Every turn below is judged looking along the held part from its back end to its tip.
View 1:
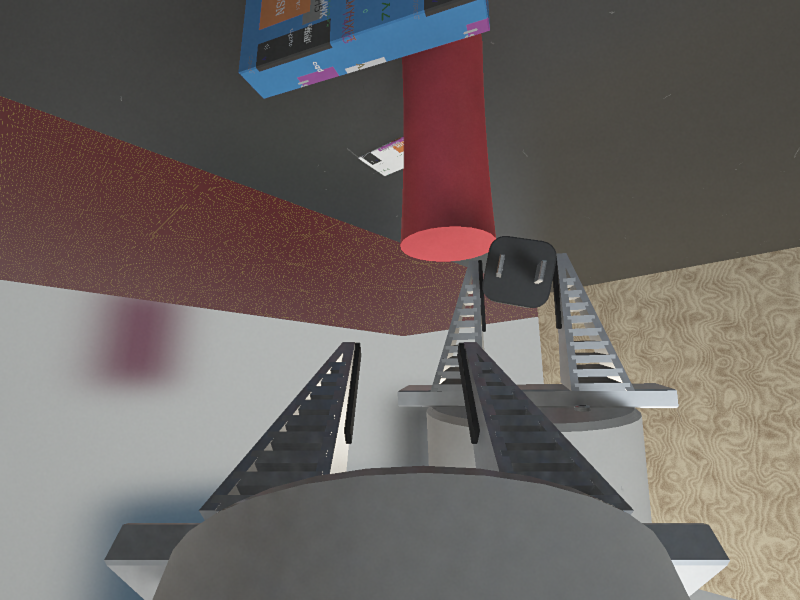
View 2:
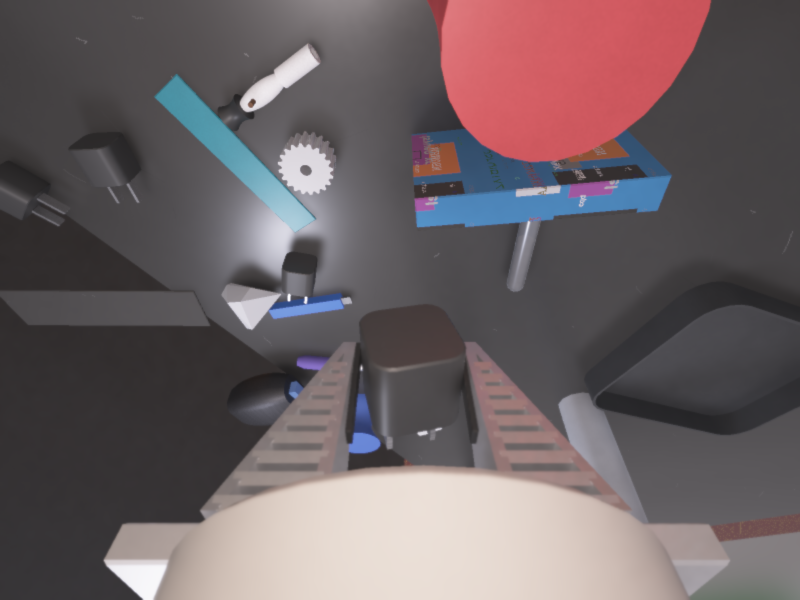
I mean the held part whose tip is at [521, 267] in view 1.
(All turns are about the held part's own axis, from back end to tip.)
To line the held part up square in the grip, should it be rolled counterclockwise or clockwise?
clockwise

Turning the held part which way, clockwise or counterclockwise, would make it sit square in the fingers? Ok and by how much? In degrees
clockwise, 14°
